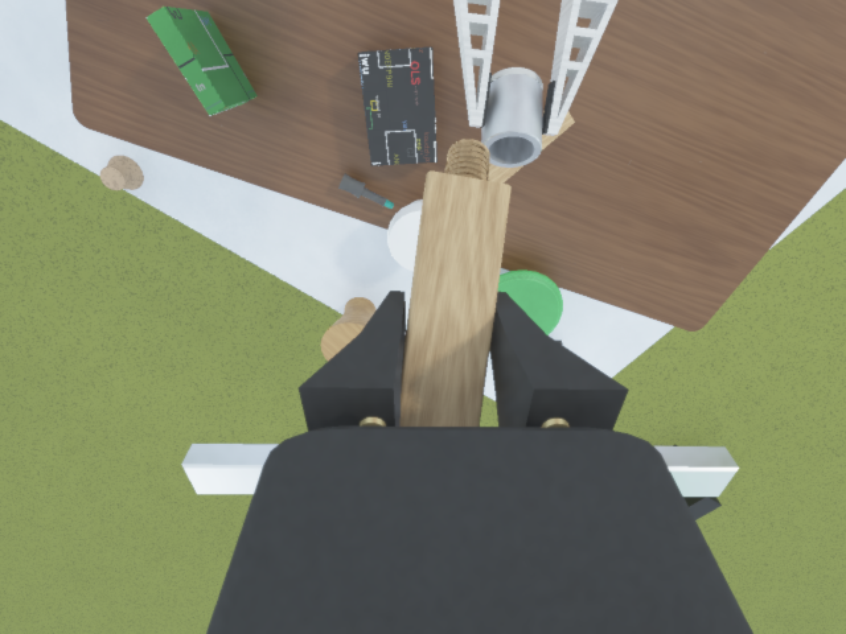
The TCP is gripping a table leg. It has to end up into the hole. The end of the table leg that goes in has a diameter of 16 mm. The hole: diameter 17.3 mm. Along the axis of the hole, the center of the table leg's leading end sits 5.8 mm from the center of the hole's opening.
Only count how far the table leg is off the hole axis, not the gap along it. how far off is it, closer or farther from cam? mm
closer, 6 mm

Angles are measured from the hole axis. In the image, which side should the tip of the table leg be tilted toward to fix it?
Left

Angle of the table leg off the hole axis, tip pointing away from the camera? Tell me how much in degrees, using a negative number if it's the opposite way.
11

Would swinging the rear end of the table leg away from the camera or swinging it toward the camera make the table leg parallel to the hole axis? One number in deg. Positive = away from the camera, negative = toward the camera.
11
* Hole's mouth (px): (511, 151)
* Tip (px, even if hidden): (468, 154)
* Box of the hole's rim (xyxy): [488, 136, 534, 164]
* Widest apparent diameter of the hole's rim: 46 px
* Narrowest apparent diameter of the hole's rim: 27 px
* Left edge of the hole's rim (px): (488, 151)
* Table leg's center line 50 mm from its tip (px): (453, 270)
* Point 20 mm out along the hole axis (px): (509, 198)
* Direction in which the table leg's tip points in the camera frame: [0.14, -0.90, 0.41]
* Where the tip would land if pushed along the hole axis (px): (469, 140)
